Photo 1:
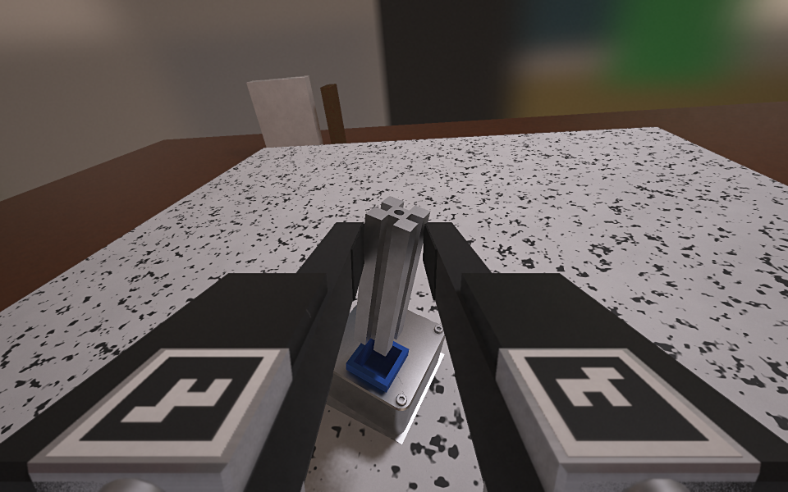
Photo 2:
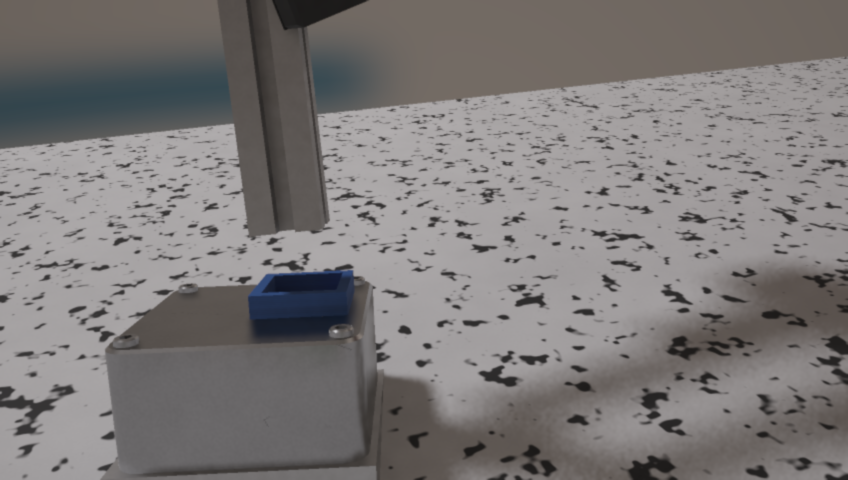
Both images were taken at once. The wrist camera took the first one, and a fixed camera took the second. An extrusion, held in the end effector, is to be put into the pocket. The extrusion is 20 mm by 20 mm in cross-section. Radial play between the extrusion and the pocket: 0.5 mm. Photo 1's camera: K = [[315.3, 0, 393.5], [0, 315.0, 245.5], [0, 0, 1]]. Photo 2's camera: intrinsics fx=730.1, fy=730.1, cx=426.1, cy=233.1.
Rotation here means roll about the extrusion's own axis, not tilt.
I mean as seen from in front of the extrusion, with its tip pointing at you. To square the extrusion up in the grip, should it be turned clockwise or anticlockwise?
clockwise

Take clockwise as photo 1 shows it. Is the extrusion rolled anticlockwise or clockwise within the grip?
clockwise

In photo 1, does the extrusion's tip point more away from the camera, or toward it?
away
